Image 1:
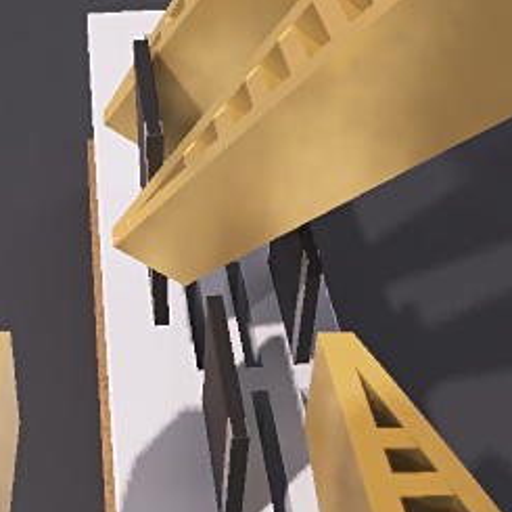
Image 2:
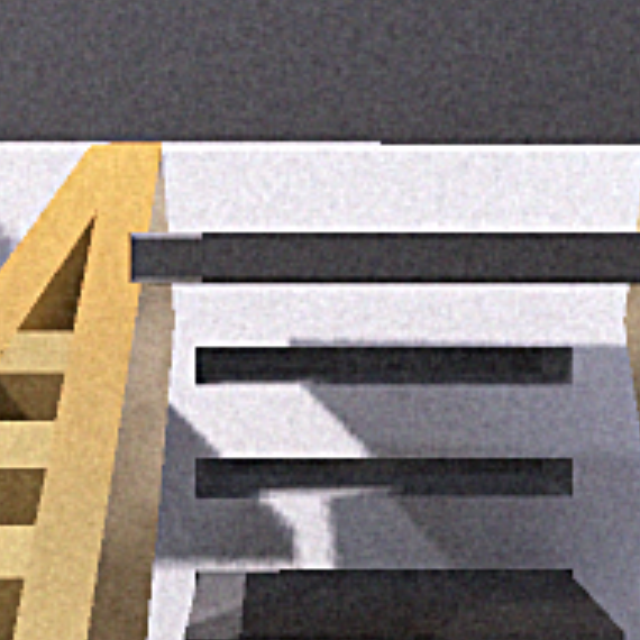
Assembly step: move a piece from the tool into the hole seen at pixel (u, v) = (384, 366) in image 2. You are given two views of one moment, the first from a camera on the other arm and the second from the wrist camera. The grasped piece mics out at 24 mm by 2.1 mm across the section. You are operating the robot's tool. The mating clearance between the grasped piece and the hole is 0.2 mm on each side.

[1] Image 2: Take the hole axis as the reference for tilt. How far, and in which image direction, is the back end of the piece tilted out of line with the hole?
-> 2° to the left
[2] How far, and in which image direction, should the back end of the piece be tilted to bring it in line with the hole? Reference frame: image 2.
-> 2° to the right
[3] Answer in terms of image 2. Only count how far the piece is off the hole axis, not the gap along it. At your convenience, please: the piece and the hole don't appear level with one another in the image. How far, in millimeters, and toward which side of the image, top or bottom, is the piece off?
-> Toward the top, 6 mm
